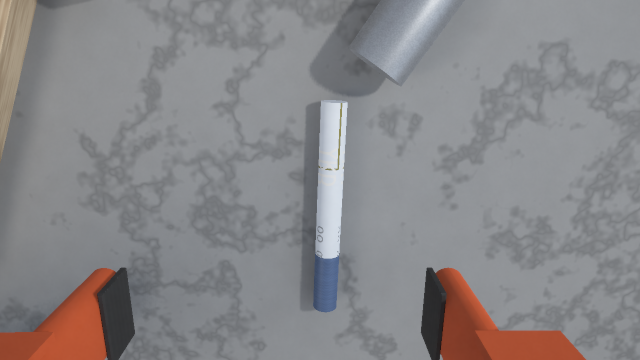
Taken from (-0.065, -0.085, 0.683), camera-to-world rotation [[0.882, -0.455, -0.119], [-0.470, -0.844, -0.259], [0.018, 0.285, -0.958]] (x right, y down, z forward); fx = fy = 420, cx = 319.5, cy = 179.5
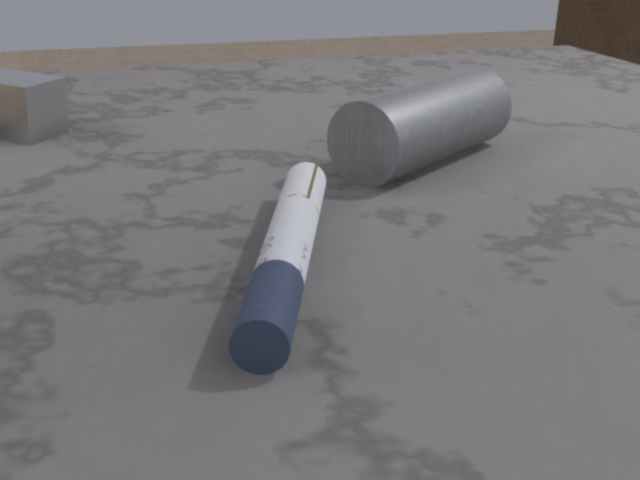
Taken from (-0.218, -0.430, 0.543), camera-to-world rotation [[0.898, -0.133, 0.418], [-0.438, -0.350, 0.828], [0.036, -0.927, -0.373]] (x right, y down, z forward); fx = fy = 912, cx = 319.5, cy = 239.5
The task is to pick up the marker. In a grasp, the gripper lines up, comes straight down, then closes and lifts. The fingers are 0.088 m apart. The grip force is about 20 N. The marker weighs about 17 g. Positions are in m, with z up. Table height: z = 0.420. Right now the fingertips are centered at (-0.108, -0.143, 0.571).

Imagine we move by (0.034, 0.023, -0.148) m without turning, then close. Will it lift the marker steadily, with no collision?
Yes.
